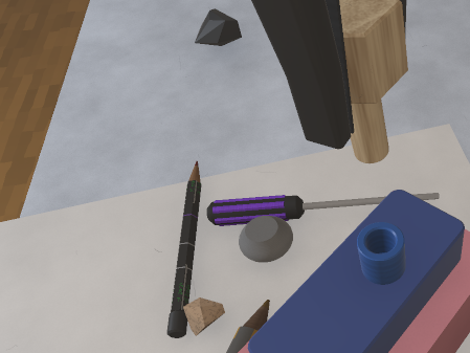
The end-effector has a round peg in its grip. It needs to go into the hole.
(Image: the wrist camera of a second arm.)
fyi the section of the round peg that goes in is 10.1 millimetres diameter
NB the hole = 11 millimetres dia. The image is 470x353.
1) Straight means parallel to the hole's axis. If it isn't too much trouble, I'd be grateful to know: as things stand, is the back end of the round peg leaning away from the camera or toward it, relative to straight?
Toward

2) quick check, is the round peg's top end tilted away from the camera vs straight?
no

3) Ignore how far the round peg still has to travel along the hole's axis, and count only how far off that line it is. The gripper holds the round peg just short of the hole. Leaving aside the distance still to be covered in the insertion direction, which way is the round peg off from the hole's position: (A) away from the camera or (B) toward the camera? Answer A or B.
A

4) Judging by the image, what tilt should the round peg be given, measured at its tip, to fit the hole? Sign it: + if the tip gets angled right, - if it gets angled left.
-4°

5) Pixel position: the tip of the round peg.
(371, 150)

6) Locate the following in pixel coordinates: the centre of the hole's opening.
(380, 240)

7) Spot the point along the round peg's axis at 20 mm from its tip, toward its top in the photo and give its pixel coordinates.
(359, 93)

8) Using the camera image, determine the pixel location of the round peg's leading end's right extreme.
(388, 147)

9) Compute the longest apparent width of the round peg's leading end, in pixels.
35

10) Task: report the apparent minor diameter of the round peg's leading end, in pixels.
26

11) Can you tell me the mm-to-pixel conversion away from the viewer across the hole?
2.3

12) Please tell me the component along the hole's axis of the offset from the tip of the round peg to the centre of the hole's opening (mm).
42.7

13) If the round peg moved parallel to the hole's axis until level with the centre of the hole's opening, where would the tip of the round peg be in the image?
(381, 238)

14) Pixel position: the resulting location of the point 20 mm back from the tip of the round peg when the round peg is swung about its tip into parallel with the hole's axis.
(364, 90)
